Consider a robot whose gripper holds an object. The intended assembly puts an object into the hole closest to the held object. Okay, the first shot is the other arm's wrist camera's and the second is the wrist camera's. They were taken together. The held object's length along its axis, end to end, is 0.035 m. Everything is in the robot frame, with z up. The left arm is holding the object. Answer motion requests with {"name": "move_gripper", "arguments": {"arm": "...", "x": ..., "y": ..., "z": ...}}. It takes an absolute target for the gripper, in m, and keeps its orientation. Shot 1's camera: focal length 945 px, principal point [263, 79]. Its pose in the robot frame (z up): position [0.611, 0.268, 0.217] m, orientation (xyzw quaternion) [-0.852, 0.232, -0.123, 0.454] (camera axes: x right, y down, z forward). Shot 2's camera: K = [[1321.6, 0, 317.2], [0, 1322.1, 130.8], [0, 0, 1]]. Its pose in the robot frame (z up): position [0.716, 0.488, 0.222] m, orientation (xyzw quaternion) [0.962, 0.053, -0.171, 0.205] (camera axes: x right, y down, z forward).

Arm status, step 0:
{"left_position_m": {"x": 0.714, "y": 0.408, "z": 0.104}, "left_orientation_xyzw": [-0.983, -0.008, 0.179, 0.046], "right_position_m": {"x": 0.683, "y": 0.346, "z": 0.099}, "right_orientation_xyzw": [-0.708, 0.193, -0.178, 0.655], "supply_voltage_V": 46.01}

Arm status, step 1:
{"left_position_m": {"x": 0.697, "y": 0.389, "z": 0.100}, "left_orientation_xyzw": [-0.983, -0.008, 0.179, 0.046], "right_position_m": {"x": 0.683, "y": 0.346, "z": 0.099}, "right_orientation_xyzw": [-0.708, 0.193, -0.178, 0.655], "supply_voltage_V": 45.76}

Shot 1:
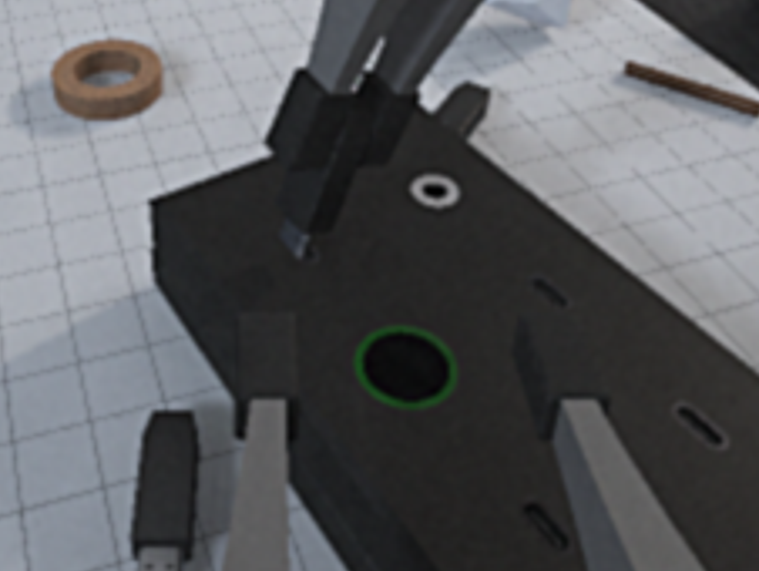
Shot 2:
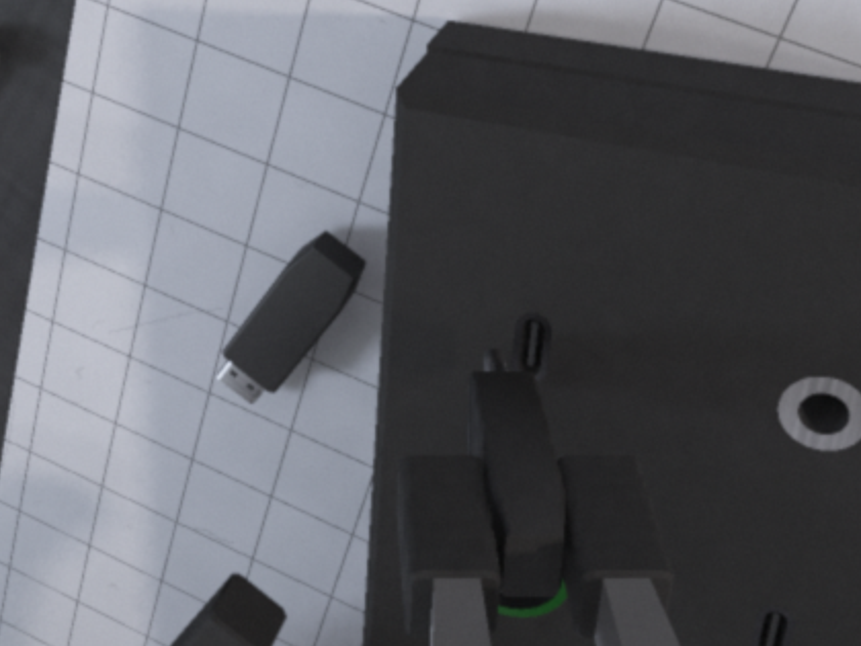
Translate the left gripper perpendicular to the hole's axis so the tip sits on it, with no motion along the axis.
{"name": "move_gripper", "arguments": {"arm": "left", "x": 0.701, "y": 0.392, "z": 0.100}}

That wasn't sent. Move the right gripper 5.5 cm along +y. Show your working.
Now at {"x": 0.683, "y": 0.346, "z": 0.099}
Move by {"x": 0.000, "y": 0.055, "z": 0.000}
x: 0.683 + 0.000 = 0.683
y: 0.346 + 0.055 = 0.401
z: 0.099 + 0.000 = 0.099
So: {"name": "move_gripper", "arguments": {"arm": "right", "x": 0.683, "y": 0.401, "z": 0.099}}

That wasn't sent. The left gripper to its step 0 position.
{"name": "move_gripper", "arguments": {"arm": "left", "x": 0.714, "y": 0.408, "z": 0.104}}
